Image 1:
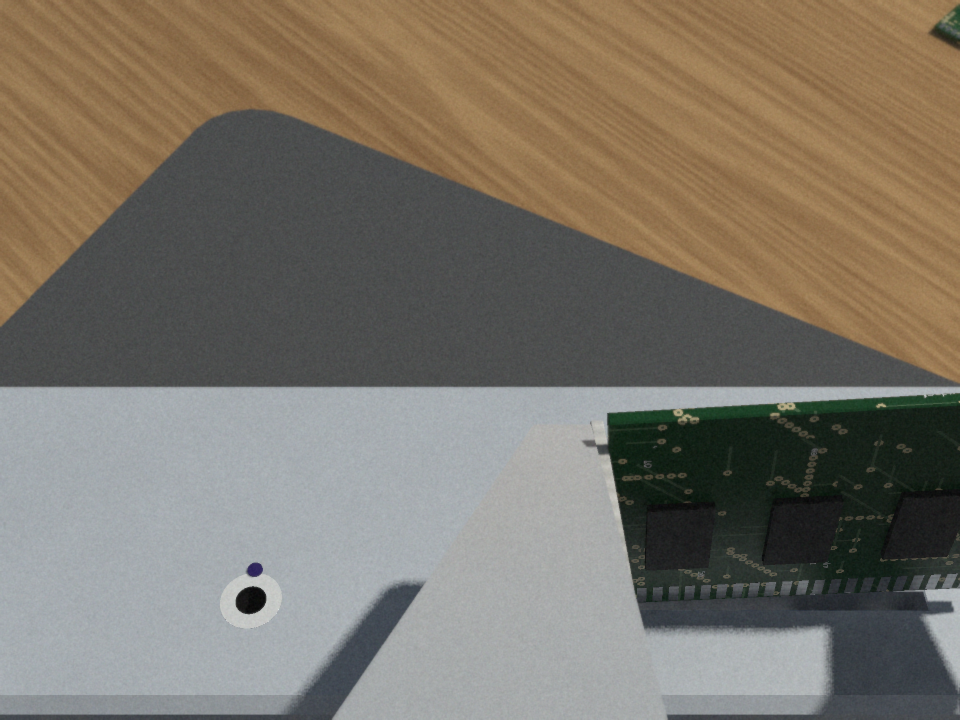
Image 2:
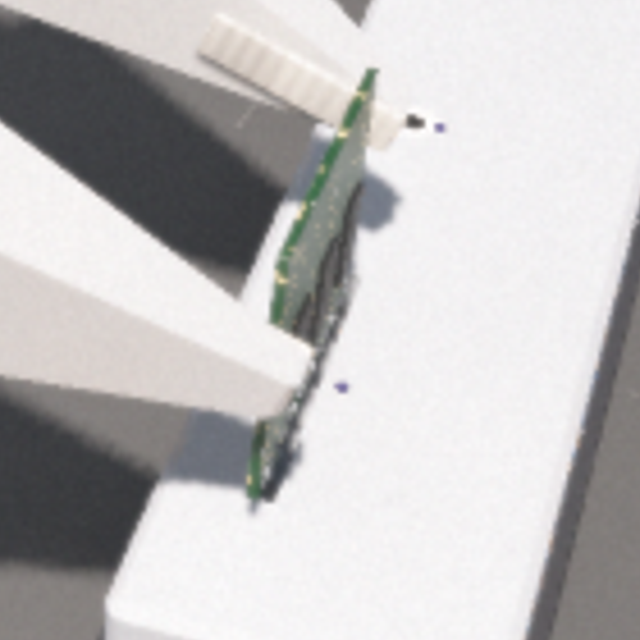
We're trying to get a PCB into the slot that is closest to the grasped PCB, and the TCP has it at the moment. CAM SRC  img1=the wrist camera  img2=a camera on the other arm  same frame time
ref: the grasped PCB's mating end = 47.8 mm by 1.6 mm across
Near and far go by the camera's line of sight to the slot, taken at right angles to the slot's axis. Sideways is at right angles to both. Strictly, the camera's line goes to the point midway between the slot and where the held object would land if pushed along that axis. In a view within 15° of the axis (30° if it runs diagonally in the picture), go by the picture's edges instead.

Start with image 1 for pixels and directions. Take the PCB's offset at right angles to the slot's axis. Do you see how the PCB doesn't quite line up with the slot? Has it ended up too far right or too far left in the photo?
It's ended up too far right.
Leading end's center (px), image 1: x=797, y=590
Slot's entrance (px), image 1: x=738, y=600
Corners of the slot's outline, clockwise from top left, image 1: x=549, y=590, x=923, y=590, x=929, y=609, x=550, y=609
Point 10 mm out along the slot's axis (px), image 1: x=752, y=561
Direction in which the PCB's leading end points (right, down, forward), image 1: [0.09, 0.65, 0.76]
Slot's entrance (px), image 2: x=311, y=380
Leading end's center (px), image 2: x=297, y=393
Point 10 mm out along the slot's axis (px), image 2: x=317, y=327
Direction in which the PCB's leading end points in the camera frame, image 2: [-0.07, 0.80, 0.60]
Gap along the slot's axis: 3.5 mm
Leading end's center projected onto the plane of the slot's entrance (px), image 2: x=295, y=412
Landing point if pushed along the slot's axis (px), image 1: x=791, y=603
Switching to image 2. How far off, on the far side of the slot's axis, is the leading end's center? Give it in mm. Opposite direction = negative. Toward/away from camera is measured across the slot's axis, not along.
-6.7
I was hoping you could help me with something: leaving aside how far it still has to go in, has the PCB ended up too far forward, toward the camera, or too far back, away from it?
forward
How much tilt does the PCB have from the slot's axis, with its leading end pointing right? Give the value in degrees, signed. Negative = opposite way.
-1
